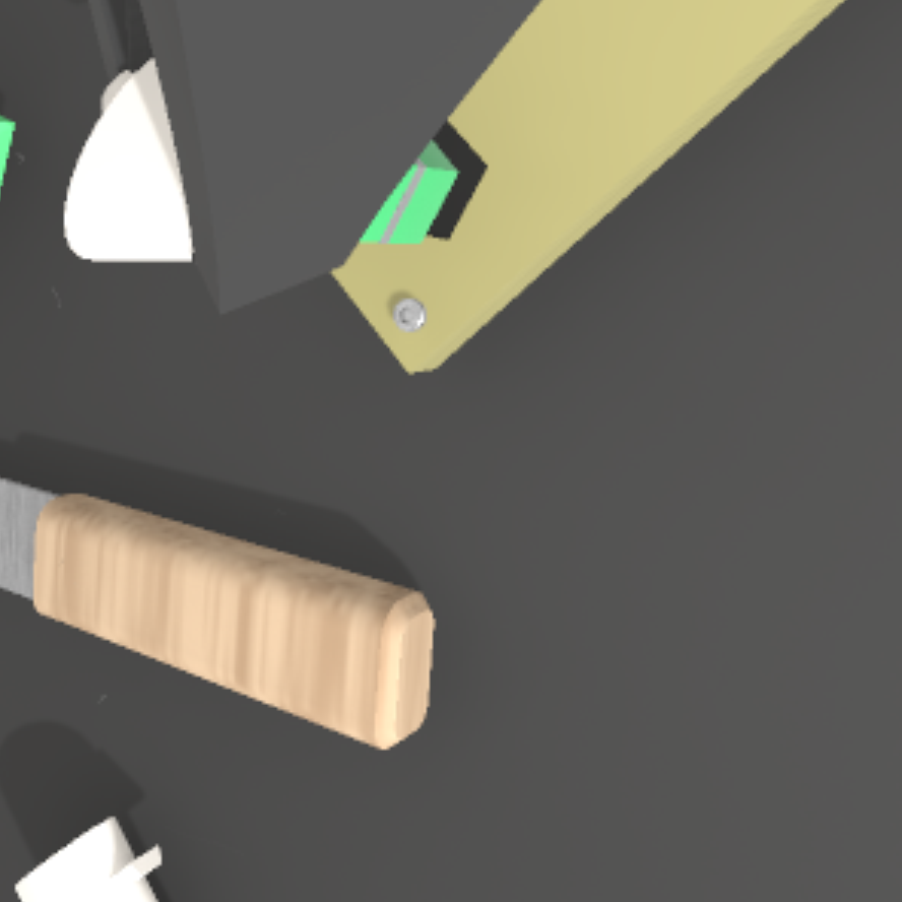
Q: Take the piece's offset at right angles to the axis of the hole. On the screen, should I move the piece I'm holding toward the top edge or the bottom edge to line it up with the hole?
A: top

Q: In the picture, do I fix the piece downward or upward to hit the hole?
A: Fix it upward in the picture.

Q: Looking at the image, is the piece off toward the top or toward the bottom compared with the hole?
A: It's off toward the bottom of the image.

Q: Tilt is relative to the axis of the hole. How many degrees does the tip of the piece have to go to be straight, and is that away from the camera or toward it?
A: 4°, away from the camera

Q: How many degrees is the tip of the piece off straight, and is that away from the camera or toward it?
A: 4°, toward the camera
